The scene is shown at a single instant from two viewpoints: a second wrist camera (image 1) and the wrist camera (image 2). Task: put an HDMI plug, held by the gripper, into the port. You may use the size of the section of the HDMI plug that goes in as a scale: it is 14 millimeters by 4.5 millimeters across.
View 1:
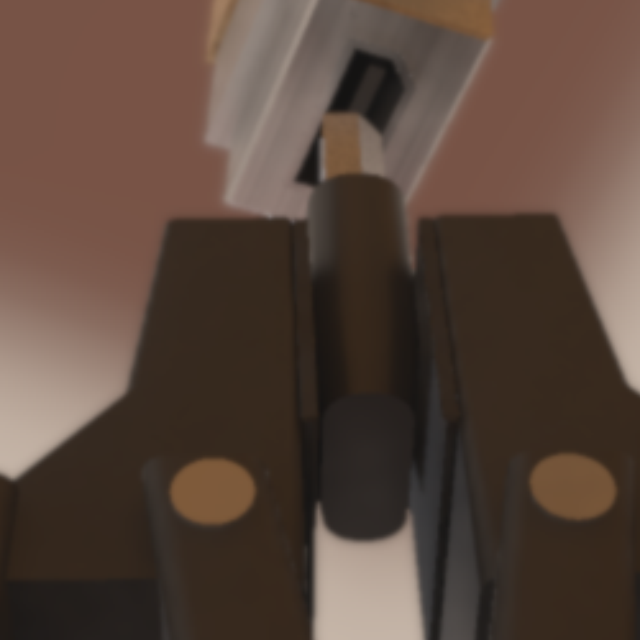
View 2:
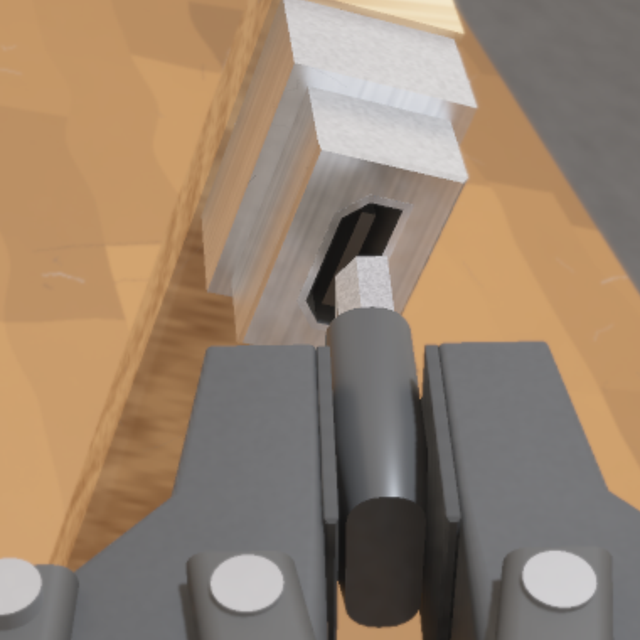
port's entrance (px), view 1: (352, 125)
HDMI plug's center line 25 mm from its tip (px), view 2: (380, 523)
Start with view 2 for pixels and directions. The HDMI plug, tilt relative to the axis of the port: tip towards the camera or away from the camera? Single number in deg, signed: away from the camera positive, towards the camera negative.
+0.9
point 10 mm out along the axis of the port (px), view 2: (362, 334)
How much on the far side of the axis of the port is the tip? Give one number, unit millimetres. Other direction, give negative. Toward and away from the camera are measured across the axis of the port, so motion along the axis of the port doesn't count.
+0.1
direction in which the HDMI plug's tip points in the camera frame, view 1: [0.01, -0.62, 0.79]
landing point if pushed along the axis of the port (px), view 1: (352, 124)
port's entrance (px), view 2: (349, 265)
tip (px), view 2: (359, 316)
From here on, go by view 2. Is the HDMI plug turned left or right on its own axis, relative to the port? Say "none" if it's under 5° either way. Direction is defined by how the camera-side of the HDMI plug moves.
left
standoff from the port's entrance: 7.4 mm
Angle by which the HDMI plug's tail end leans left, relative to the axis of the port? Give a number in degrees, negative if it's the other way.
+3.3
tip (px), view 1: (350, 183)
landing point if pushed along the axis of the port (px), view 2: (349, 266)
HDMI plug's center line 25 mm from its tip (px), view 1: (363, 423)
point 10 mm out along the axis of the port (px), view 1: (350, 205)
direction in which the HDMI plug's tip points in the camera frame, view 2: [-0.02, -0.61, 0.79]
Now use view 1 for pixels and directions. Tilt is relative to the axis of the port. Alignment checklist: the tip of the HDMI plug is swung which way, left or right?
left
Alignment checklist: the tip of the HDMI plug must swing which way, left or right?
right
